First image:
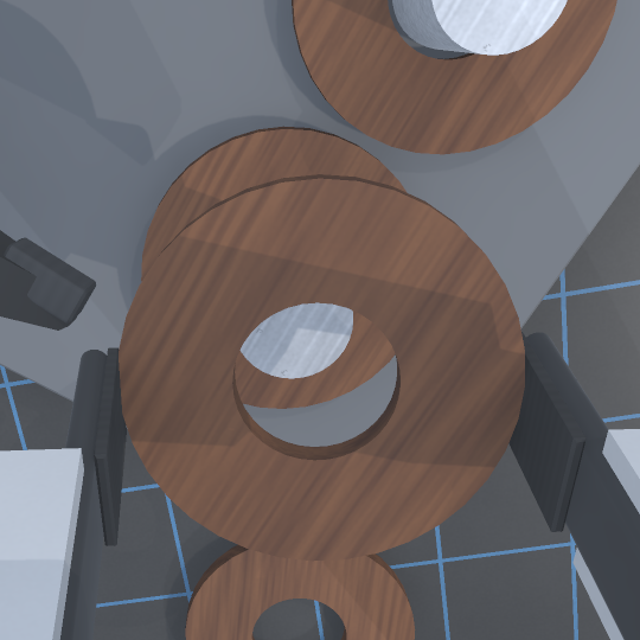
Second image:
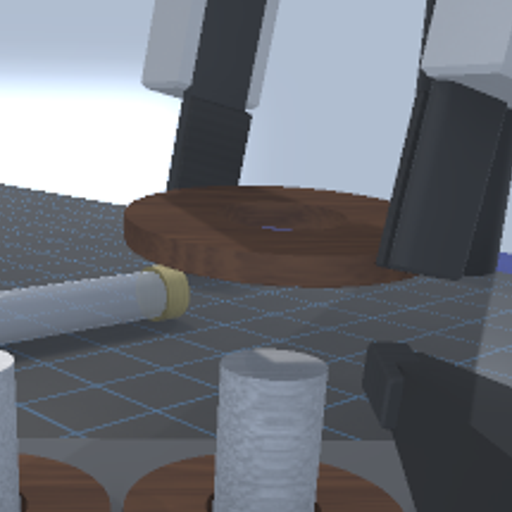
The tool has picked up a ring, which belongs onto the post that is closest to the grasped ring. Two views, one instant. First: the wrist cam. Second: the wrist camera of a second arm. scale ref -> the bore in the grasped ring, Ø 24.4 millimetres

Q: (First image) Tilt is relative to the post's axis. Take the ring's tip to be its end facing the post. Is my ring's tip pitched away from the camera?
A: Yes.
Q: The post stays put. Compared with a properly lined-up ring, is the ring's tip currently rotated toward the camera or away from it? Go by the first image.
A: The tip is rotated 3° away from the camera.
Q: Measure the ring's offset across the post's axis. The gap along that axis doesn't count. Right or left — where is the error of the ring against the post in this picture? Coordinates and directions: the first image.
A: Right
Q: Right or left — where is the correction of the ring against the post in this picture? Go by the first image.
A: Left
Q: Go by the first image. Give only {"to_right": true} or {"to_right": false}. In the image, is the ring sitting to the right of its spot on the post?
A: {"to_right": true}
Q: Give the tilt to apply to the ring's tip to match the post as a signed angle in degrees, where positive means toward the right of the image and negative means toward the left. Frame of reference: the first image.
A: -3°
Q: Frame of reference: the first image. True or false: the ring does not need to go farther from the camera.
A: True
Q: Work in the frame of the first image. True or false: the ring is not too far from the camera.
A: False
